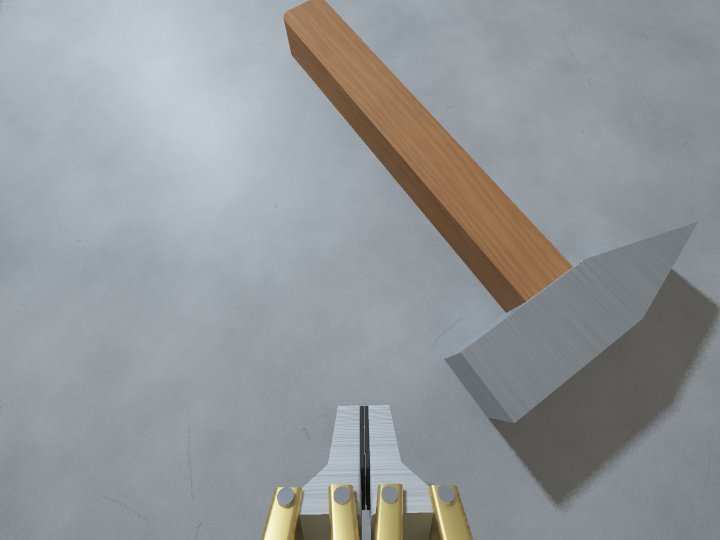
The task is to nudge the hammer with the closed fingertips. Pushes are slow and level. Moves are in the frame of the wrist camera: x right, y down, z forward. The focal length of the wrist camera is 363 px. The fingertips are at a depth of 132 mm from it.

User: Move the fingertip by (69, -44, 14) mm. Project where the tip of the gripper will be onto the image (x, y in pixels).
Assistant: (536, 302)

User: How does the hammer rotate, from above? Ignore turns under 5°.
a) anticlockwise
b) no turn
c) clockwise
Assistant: b

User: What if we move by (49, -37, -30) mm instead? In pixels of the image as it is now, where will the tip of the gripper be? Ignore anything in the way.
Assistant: (540, 341)

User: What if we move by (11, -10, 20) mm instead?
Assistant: (389, 381)
